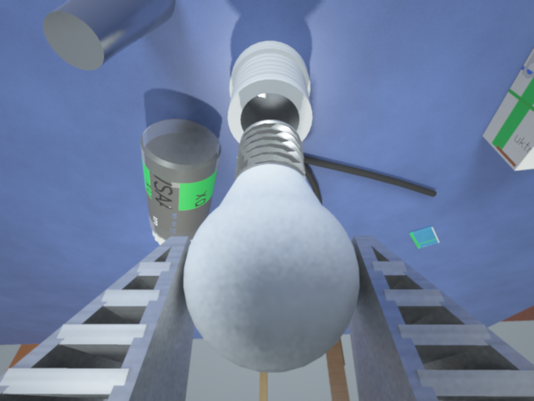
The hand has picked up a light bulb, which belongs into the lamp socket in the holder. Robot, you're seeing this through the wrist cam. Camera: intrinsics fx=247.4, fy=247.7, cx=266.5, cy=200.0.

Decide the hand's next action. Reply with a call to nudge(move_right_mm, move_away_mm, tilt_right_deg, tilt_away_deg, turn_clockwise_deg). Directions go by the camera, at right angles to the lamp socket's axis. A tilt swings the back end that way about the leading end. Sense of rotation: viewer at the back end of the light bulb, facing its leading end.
nudge(-0.1, -0.1, 0, 0, 0)
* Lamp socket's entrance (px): [269, 121]
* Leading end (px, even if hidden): [270, 145]
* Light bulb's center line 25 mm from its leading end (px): [270, 190]
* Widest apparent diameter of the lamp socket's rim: 59 px
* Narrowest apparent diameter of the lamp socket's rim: 52 px
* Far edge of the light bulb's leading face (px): [270, 166]
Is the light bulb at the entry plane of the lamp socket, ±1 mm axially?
No
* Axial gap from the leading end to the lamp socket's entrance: 17 mm
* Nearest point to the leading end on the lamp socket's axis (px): [270, 145]
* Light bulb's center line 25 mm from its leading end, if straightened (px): [270, 190]
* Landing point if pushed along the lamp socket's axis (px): [270, 122]
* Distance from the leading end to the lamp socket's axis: 0 mm
